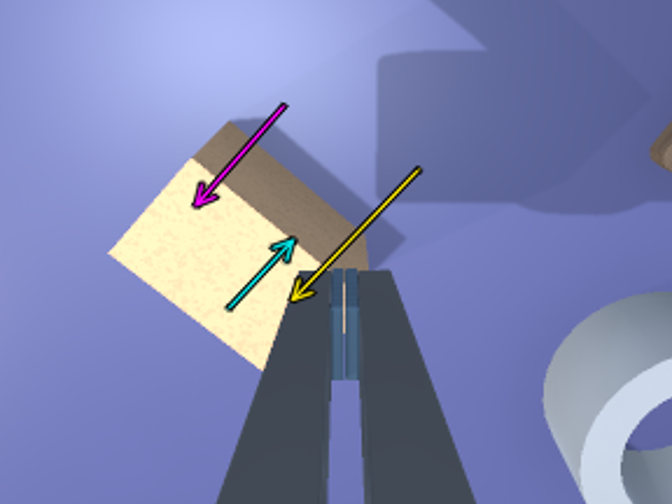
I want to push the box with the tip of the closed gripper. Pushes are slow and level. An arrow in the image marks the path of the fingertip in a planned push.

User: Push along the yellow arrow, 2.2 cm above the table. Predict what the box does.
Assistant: It slides, and turns clockwise by about 50° (seen from above).
